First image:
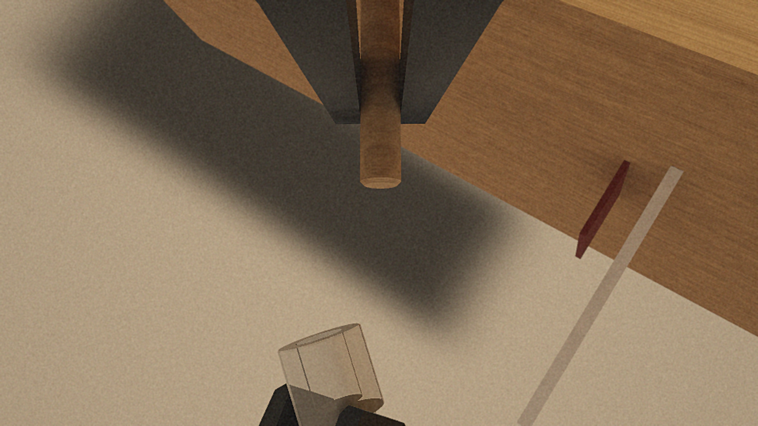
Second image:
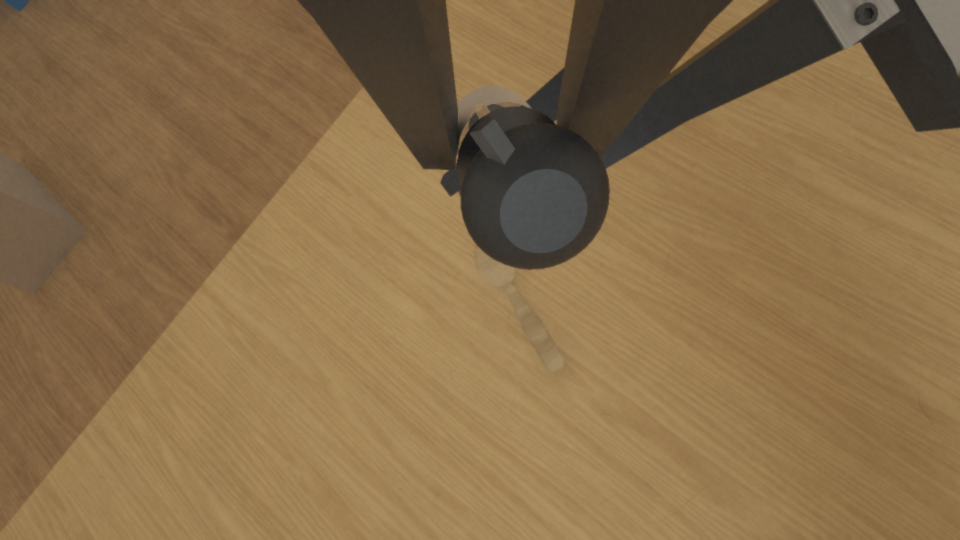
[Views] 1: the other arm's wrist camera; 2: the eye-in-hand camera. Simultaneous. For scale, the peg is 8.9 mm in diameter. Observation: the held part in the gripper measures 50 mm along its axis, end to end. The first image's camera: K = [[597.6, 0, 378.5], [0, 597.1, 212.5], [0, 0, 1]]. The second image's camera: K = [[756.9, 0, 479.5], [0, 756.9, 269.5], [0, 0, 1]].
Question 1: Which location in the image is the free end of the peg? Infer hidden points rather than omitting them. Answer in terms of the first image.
[380, 185]
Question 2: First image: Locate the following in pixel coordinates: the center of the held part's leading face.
[318, 336]
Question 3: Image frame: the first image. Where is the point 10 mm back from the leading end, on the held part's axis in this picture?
[334, 386]
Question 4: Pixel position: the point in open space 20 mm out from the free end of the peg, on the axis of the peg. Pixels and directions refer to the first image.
[381, 278]
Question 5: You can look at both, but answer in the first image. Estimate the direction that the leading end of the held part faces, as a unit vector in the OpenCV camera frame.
[-0.30, -0.95, 0.07]
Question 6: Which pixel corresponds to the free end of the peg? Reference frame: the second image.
[488, 194]
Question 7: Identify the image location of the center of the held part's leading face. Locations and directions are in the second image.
[491, 127]
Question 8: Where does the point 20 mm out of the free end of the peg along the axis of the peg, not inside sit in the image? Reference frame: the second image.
[490, 198]
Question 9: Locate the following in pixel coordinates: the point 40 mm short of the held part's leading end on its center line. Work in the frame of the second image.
[530, 190]
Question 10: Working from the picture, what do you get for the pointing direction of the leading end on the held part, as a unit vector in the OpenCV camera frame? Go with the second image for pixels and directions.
[-0.14, -0.41, 0.90]
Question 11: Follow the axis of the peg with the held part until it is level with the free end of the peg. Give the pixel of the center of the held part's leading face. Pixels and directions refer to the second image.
[487, 132]
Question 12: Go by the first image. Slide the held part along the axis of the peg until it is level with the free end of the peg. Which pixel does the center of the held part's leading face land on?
[320, 177]
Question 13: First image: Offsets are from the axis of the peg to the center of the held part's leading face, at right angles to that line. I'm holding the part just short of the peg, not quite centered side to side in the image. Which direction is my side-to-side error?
Leftward.
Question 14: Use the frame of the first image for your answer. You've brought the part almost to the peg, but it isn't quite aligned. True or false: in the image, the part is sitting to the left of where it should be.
True
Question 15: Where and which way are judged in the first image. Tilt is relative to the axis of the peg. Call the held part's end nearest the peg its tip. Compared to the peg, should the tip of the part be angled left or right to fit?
Right.
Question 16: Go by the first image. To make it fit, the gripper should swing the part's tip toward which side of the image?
Right
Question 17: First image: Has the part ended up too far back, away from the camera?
No
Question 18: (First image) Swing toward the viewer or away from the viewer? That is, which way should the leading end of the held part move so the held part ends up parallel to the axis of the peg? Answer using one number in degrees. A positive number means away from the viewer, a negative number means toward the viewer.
3
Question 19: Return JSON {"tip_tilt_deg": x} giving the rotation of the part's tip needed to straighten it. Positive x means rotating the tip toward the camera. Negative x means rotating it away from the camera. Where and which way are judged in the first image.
{"tip_tilt_deg": -3}
